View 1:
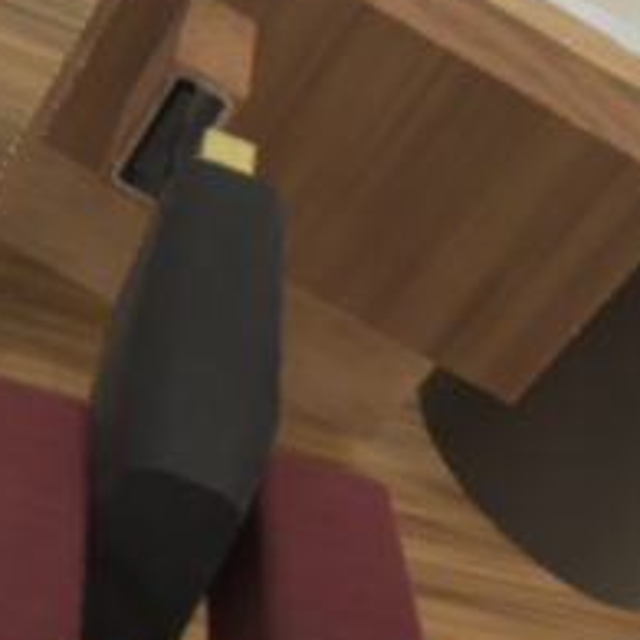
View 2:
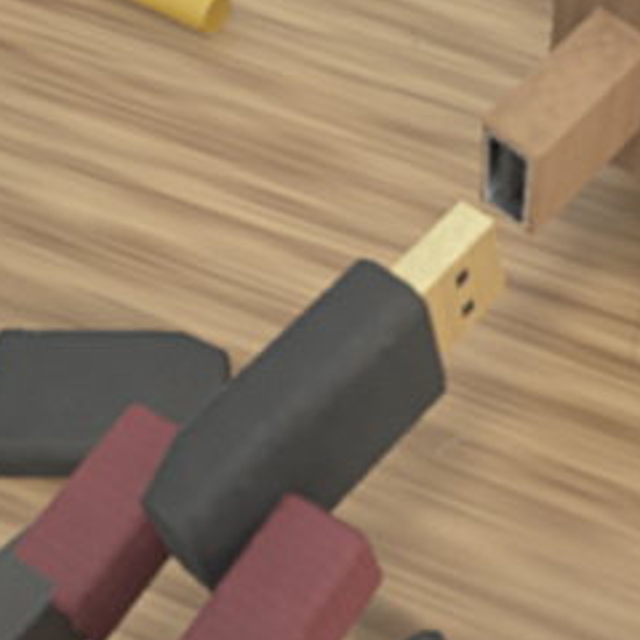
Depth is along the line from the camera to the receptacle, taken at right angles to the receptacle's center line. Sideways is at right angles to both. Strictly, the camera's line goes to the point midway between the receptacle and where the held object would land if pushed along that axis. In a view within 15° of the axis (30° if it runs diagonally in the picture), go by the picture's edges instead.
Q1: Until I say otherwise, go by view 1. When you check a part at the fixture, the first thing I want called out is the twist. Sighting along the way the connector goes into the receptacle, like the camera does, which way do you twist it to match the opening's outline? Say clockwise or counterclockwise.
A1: clockwise
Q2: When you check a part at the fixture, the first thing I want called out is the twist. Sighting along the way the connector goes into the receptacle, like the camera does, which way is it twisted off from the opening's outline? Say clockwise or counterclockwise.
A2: counterclockwise
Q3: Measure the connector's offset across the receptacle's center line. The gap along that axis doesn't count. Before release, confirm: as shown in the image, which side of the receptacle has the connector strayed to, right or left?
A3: Right
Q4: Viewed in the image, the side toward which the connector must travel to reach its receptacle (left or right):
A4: Left
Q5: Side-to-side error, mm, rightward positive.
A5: 4.2 mm
